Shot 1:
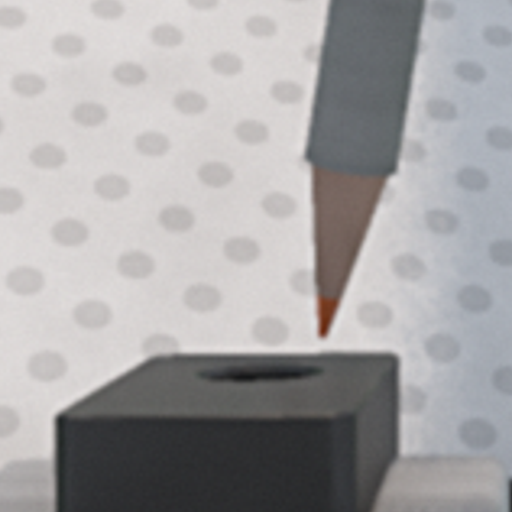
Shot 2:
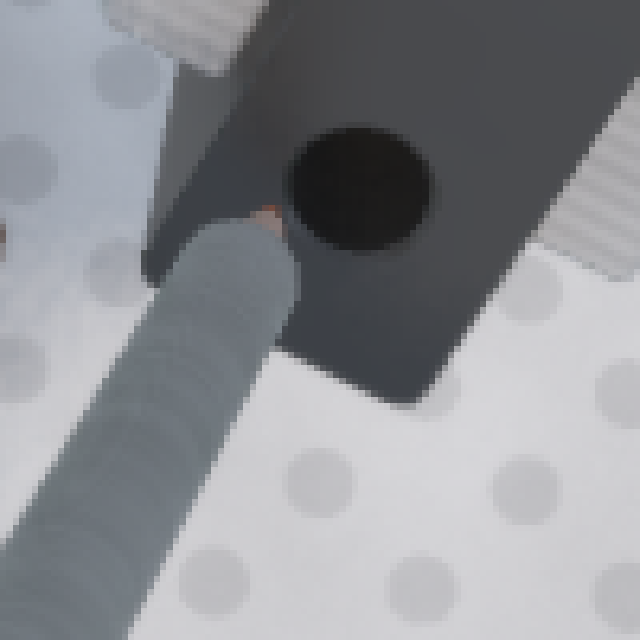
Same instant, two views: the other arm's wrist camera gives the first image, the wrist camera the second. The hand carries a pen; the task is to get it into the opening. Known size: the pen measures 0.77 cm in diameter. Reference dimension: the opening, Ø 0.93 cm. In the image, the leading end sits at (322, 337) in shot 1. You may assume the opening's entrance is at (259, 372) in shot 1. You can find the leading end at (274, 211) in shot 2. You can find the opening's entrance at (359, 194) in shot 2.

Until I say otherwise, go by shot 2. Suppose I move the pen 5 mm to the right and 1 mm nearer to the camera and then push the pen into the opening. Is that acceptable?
No. Tilt the pen's rear end 7° to the right and 12° further from the camera, pivoting on its leading end. Then make that move, and push it straight in.
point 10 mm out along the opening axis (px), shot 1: (258, 248)
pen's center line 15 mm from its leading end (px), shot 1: (351, 159)
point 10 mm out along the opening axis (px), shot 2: (352, 270)
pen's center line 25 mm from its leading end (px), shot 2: (209, 330)
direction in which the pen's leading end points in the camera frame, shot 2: [0.15, -0.28, 0.95]
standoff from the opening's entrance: 2 mm
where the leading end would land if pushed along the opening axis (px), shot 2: (277, 193)
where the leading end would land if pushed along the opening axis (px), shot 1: (322, 367)
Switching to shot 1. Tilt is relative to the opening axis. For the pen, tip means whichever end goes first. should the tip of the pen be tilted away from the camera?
no
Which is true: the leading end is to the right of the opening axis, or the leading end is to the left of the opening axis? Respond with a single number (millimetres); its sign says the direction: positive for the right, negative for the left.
5
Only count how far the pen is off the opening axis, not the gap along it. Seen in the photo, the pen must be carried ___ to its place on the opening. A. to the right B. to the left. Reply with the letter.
B
